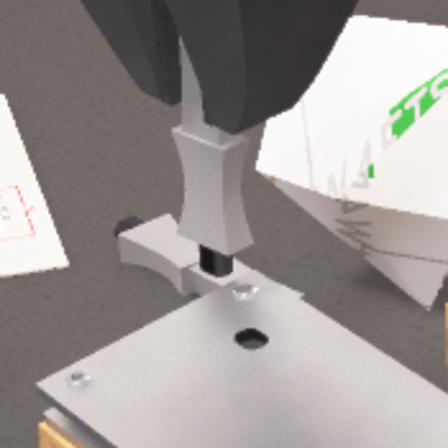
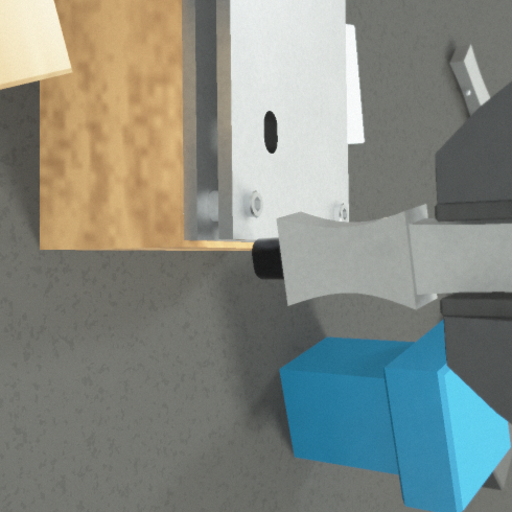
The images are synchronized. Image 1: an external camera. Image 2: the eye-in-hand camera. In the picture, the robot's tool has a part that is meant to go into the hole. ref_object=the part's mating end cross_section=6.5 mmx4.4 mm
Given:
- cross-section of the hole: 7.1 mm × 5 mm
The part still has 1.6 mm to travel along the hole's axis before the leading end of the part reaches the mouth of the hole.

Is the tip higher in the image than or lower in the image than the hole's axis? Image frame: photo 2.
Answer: Lower

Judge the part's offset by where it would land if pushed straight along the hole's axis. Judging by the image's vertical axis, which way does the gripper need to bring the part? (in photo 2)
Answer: Up

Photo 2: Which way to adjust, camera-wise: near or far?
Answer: Far.

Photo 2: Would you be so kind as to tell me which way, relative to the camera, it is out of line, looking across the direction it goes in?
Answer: Toward the camera

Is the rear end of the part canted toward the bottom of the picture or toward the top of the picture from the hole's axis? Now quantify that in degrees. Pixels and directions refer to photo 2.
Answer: Up, 1°

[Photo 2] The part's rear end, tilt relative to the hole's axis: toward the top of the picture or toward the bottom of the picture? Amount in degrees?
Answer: Up, 1°

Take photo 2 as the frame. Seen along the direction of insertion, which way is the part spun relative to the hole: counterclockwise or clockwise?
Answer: It's spun counterclockwise.

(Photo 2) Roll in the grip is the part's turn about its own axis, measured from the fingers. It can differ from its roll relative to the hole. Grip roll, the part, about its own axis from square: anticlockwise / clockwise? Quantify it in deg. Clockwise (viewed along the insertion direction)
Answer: Anticlockwise, 6°

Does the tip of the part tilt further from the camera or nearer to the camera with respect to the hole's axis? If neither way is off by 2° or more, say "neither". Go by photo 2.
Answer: Further

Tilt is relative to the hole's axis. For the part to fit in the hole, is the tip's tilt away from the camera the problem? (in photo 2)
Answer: Yes
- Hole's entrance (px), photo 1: (251, 339)
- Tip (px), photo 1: (216, 269)
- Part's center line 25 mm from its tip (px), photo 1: (210, 143)
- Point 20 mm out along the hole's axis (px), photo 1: (230, 243)
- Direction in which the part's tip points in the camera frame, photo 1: [0.07, 0.89, 0.45]
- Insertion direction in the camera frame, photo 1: [0.22, 0.83, 0.51]
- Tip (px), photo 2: (260, 258)
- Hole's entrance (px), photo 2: (270, 132)
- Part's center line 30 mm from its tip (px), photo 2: (443, 255)
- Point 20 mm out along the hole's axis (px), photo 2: (388, 120)
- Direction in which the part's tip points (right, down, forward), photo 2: [-0.76, 0.04, 0.65]
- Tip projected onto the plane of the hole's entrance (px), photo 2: (251, 258)
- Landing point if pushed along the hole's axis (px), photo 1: (218, 277)
